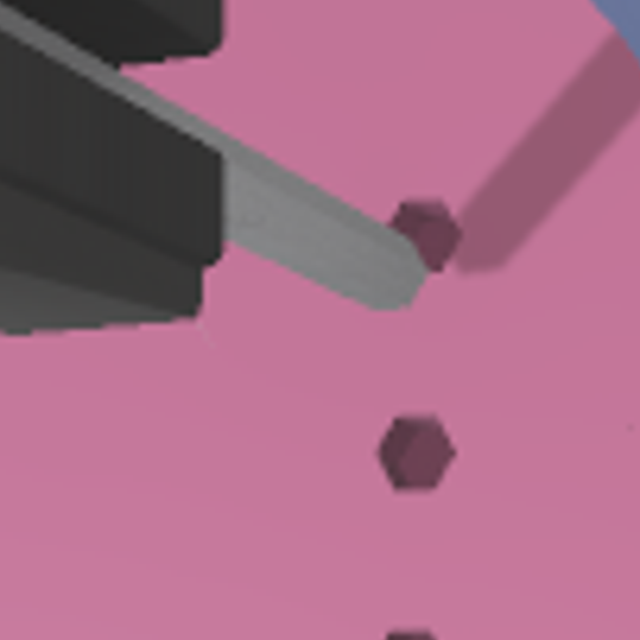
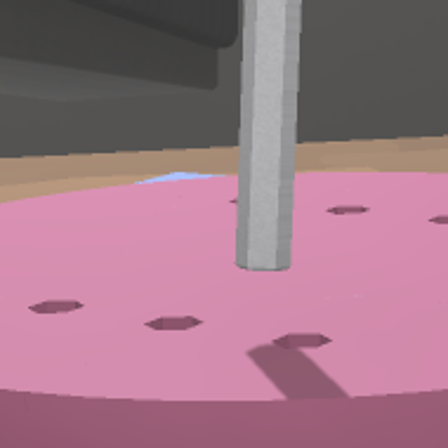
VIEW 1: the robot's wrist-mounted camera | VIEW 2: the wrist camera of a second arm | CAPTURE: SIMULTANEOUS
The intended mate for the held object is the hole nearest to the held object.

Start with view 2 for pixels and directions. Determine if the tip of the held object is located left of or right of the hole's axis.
Left
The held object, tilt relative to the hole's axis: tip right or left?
Left
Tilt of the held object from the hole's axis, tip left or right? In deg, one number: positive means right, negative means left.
-5
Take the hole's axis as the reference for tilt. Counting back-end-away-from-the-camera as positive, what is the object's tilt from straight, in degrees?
7 degrees
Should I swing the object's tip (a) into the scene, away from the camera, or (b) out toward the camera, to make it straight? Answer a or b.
a
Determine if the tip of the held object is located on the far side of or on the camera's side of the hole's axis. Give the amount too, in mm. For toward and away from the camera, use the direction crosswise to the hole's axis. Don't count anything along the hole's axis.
2 mm to the far side
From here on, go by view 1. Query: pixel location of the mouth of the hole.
[421, 237]
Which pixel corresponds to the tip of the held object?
[394, 276]
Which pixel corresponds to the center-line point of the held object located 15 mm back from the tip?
[294, 223]
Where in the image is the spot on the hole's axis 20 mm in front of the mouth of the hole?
[337, 158]
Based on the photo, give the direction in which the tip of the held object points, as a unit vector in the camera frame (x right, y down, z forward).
[0.38, 0.00, 0.92]
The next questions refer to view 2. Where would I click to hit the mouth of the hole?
[301, 340]
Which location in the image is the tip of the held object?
[262, 268]
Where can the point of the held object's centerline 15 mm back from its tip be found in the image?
[268, 105]
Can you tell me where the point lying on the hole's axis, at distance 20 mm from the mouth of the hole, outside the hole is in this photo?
[293, 125]
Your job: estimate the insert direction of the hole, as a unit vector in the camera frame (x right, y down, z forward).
[0.02, 0.96, 0.27]
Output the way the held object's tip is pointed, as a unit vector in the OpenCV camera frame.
[-0.05, 0.99, 0.16]
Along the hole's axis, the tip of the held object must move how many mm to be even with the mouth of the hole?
6 mm
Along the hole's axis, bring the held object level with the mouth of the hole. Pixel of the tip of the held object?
[265, 335]
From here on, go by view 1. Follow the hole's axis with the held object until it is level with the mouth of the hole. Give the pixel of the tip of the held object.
[419, 296]
